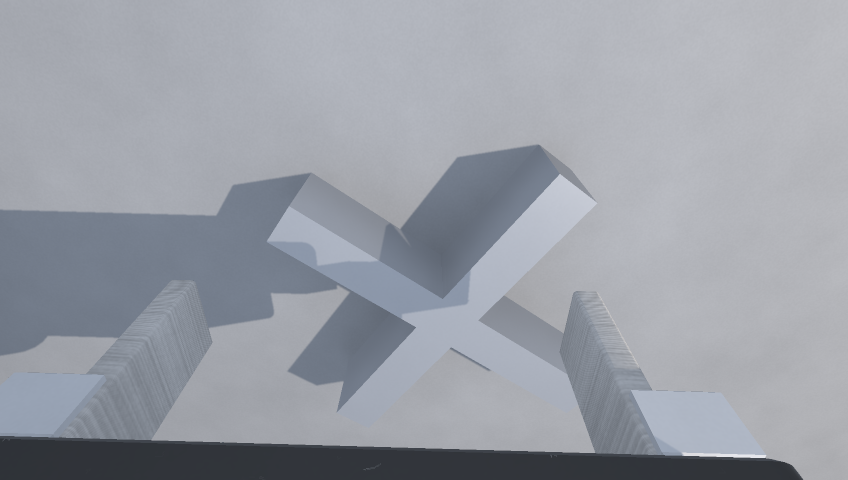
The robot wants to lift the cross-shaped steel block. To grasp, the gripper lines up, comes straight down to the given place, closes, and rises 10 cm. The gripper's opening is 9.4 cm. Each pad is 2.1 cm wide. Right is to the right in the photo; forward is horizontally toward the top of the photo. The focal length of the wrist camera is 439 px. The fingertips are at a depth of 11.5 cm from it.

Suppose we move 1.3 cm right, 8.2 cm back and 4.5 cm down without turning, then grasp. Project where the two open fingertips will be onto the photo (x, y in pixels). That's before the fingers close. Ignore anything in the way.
(327, 391) and (538, 398)

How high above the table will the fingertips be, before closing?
1.0 cm

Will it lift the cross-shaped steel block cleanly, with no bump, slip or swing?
No.

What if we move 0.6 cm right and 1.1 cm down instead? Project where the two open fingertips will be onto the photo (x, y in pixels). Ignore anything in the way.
(243, 286) and (574, 296)

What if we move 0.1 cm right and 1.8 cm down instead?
(236, 272) and (551, 281)

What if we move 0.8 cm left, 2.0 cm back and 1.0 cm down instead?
(211, 341) and (517, 350)

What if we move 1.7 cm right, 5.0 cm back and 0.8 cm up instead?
(291, 458) and (602, 467)

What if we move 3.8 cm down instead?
(257, 239) and (534, 247)

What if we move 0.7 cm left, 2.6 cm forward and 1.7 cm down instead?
(187, 194) and (537, 203)

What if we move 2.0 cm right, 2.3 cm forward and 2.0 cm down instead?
(291, 199) and (631, 208)
